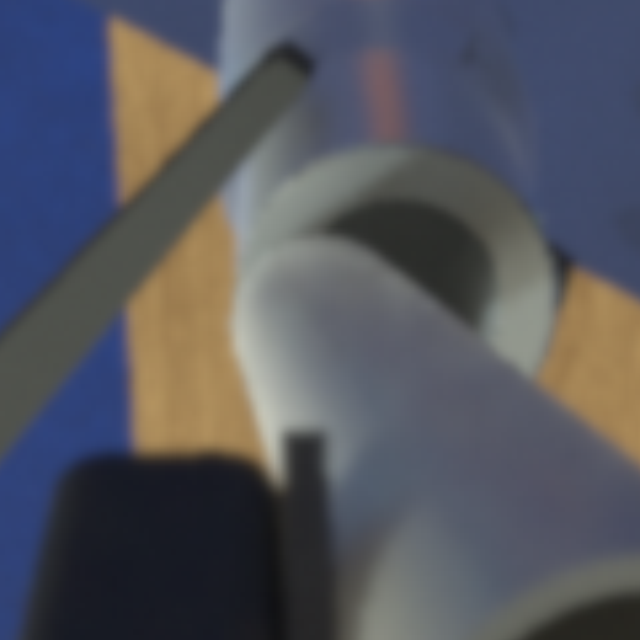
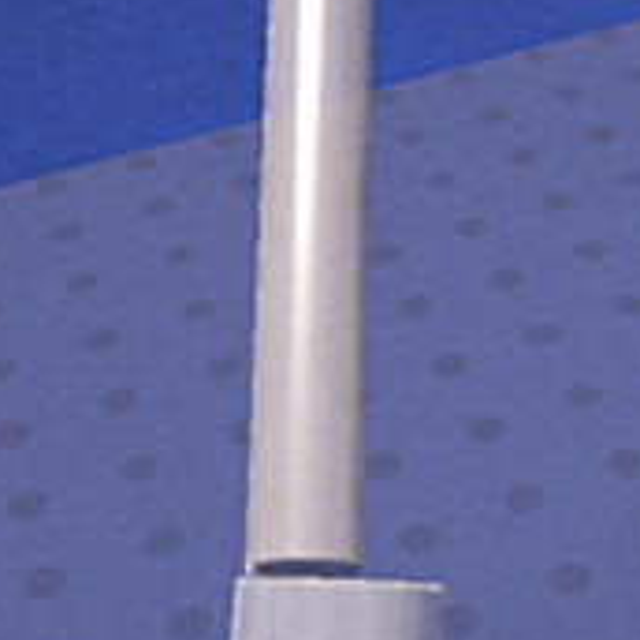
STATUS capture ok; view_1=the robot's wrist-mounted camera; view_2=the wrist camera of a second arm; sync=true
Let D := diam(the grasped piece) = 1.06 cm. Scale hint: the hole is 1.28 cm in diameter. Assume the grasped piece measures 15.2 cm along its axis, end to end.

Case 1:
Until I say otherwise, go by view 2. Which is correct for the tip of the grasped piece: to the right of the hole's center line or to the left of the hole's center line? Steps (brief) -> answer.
Tip at (304,568), hole at (342,582)
Gap along the axis ≈ 1.1 mm
Pushed straight in, it lands at (303,580)
Its miss has a component of 39.0 px left
Scale that way ≈ 10.76 px/mm
Offset = 39.0 / 10.76 = 3.6 mm
=> left
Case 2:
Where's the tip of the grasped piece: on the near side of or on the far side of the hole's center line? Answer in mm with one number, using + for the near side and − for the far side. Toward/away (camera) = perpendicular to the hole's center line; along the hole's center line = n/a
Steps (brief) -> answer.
View 2: tip at (304,568), hole at (342,582)
View 1: tip at (320,324), hole at (397,302)
Let g be the gap along the axis, d the offset away from view 2's camera, and s the offset to the right in view 2
s ≈ -3.6 mm
In view 2 it looks 1.1 mm out along the axis: 1.0 g - 0.02 d = 1.1
In view 1 it looks 0.6 mm out along the axis: 0.23 g - 0.79 d + 0.57 s = 0.6
Solving: g = 1.0 mm, d = -3.1 mm
=> 3.1
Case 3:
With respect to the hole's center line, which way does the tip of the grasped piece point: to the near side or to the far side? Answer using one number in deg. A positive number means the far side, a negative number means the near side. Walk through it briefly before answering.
Tip at (304,568)
50 mm back along its center line: (318,96)
If it were straight, that would be at (344,64)
The difference has a component of 28.2 px to the far side
At about 3.43 px/mm, that's 28.2 / 3.43 = 8.2 mm
Its back end leans asin(8.2 / 50) = 9° that way, so its tip points to the near side
=> -9
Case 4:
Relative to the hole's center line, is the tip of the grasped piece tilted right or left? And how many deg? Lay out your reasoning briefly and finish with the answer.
Tip at (304,568)
50 mm back along its center line: (318,96)
If it were straight, that would be at (344,64)
The difference has a component of 24.6 px left
At about 10.04 px/mm, that's 24.6 / 10.04 = 2.5 mm
Its back end leans asin(2.5 / 50) = 3° that way, so its tip points right
=> 3° right
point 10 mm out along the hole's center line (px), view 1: (402,342)
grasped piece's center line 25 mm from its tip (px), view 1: (341,354)
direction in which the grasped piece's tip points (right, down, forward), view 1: [-0.03, -0.19, 0.98]
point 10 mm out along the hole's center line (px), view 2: (350,478)
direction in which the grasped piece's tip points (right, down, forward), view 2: [0.06, 0.95, -0.32]
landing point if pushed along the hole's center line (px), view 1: (320,320)
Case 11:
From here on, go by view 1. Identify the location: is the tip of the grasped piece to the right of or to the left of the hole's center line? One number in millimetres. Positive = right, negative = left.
-4.6
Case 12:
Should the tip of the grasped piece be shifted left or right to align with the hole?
right
